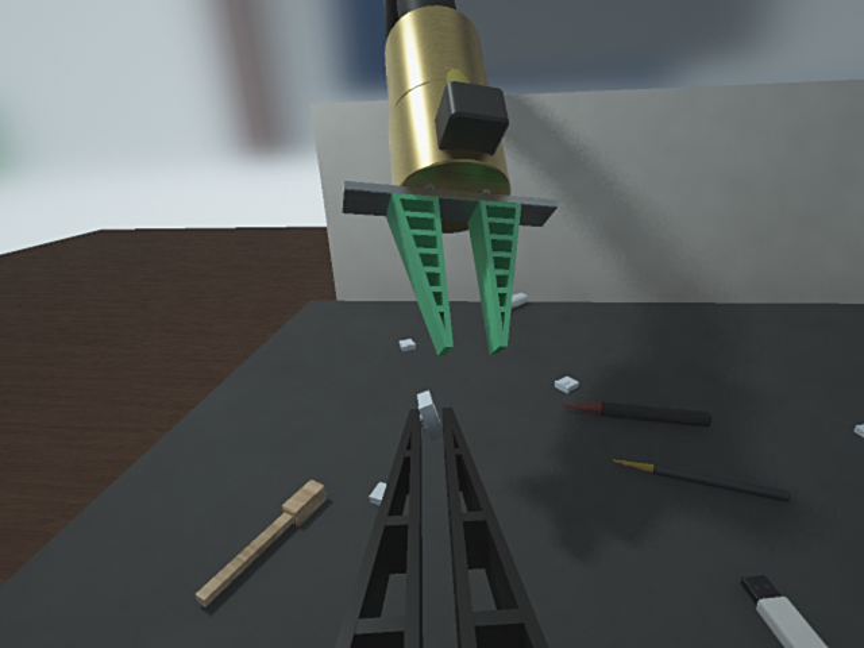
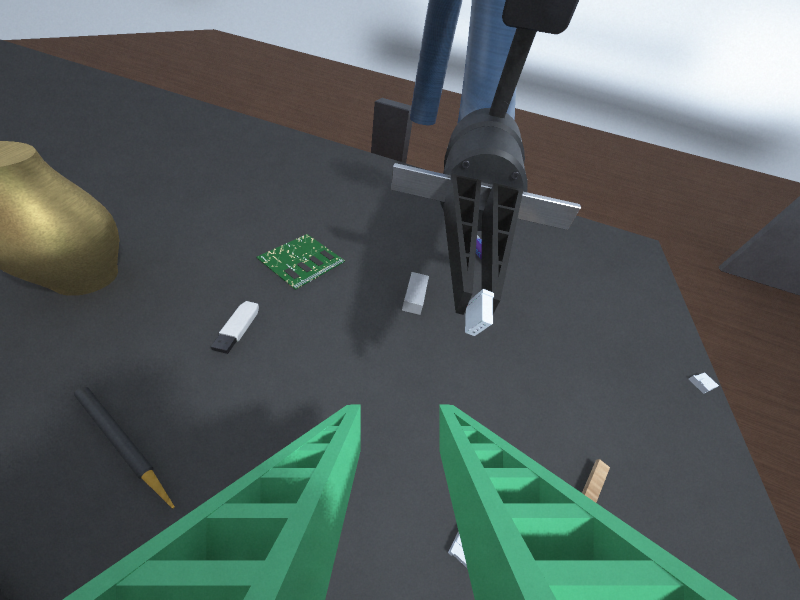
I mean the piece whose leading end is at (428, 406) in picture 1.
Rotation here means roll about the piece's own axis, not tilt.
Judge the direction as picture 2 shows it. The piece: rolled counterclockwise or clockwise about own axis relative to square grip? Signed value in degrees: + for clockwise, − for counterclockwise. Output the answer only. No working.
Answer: 17.4
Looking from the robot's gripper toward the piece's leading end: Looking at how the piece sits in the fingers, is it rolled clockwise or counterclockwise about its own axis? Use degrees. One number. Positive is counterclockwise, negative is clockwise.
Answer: 17.4
